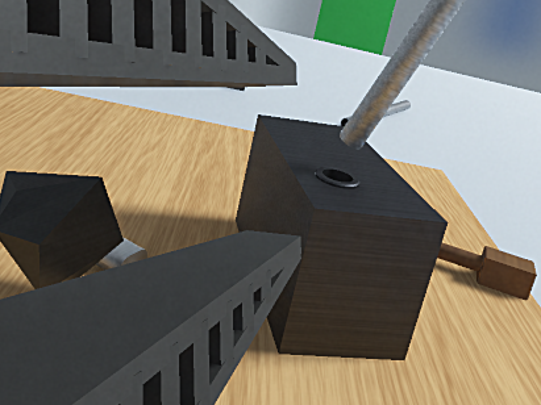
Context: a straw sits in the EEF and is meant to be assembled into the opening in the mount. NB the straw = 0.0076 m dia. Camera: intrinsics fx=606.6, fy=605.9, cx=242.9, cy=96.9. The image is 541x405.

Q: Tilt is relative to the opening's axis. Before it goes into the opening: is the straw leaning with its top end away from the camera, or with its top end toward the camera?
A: toward
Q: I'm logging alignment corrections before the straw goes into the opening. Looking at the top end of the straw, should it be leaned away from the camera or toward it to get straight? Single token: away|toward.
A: away
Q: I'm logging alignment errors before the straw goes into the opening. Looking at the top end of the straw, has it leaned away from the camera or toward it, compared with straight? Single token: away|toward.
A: toward
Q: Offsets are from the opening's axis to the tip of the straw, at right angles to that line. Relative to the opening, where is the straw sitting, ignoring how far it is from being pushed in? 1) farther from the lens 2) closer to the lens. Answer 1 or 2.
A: 1
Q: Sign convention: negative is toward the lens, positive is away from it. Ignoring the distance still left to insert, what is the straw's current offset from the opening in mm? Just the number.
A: 6.0
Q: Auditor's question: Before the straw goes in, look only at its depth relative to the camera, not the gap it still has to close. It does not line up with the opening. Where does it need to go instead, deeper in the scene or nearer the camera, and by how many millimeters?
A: Nearer the camera, 6.0 mm
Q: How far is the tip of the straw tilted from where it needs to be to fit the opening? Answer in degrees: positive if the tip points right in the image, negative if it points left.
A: -18°
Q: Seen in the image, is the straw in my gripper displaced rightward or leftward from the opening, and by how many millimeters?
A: Rightward, 1.1 mm
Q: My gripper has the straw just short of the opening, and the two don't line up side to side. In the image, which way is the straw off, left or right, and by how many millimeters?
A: Right, 1.1 mm
